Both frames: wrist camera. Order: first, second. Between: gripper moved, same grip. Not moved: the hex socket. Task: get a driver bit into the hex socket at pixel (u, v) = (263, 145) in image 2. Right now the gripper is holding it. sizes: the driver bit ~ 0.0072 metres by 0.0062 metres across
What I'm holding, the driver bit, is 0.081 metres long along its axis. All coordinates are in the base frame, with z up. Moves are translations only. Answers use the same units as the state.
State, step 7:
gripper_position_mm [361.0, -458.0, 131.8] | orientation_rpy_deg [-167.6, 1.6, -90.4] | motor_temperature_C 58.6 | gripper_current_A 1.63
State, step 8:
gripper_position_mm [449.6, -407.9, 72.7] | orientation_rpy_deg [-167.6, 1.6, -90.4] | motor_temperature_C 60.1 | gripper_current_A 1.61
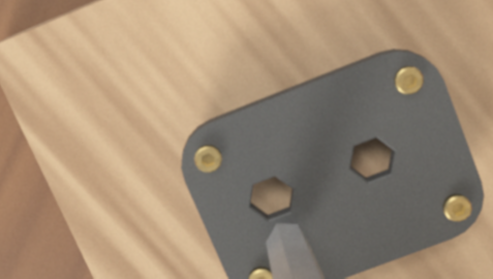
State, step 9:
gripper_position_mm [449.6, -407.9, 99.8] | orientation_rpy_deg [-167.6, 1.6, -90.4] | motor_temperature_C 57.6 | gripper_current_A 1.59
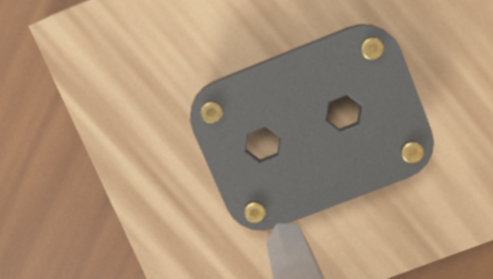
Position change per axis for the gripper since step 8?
[0.0, 0.0, 27.1]
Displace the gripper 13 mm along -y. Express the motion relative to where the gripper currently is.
[0.0, -13.0, 0.0]
